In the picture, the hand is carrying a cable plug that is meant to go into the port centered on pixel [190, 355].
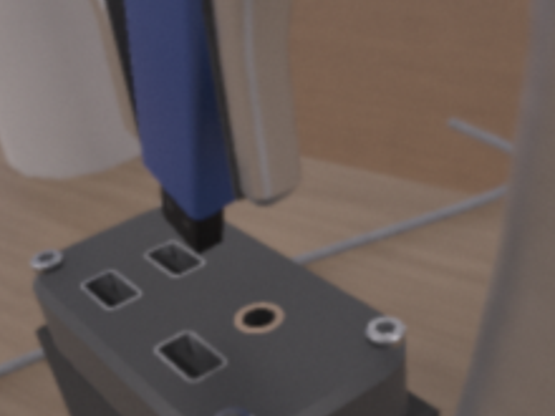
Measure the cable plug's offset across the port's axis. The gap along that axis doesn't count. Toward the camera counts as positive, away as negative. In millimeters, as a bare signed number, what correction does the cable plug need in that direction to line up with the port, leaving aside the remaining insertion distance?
16
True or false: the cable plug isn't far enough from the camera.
False
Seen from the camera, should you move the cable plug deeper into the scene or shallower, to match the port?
Shallower
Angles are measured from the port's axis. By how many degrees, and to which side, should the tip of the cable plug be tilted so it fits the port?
6° to the right
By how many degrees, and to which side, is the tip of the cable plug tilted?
6° to the left
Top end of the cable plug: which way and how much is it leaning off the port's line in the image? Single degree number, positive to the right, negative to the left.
6°
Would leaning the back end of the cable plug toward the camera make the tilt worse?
Yes
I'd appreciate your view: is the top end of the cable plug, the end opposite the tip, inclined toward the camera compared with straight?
Yes
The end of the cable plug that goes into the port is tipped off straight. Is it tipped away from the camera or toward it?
away
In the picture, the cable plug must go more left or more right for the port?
More left
